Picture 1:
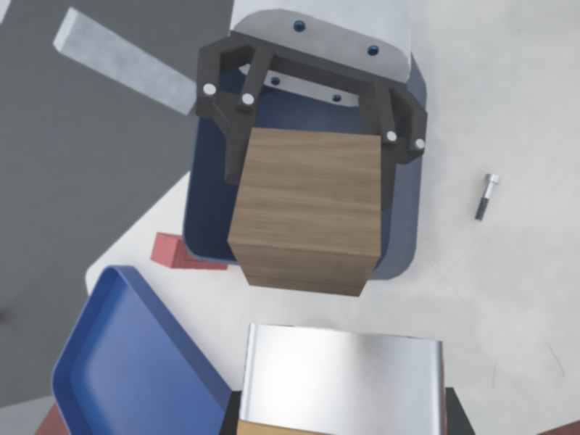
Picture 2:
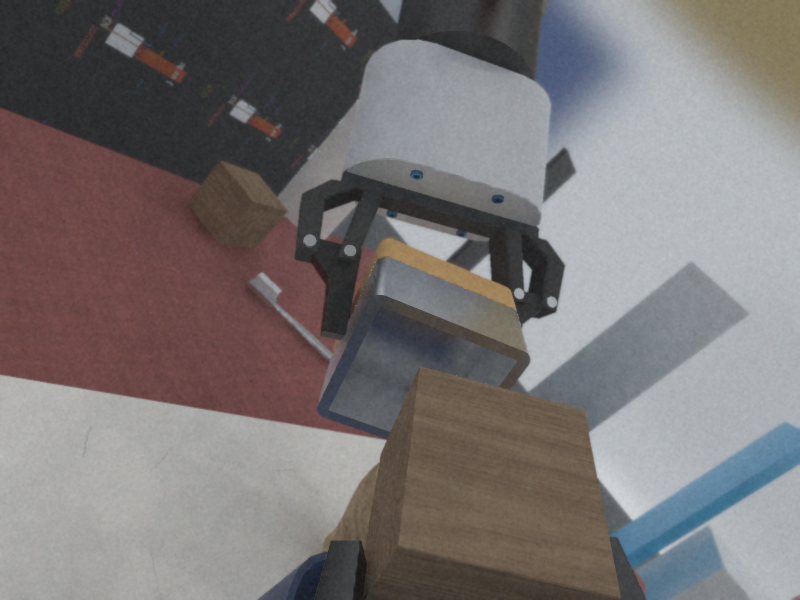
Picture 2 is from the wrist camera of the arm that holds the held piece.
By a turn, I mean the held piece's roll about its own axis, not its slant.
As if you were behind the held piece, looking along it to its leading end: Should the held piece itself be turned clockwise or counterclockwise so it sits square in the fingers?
Counterclockwise
